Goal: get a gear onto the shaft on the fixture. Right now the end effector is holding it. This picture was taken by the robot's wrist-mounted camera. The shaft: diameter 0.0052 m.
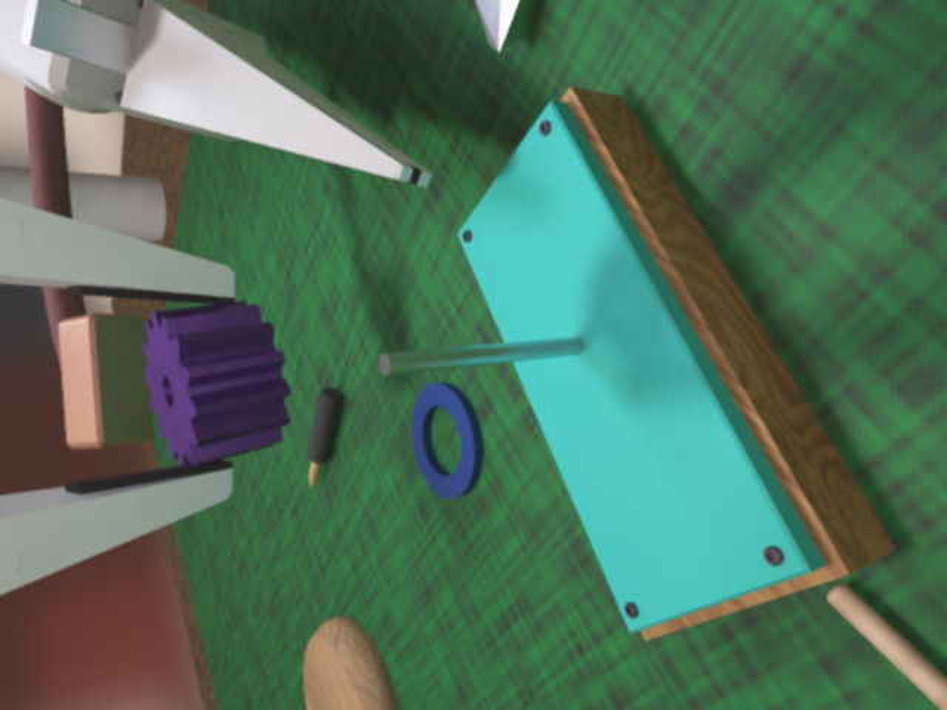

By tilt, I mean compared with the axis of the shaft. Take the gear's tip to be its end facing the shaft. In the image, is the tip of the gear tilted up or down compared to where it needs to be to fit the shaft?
up
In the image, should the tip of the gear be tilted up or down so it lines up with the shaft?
down
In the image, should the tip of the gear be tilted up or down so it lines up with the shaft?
down
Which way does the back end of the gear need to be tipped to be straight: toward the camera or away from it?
The back end needs to be tipped away from the camera.
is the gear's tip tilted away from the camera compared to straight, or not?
yes
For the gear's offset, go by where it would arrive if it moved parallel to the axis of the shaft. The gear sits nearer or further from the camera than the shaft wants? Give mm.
Nearer, 2.7 mm.
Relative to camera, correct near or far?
Far
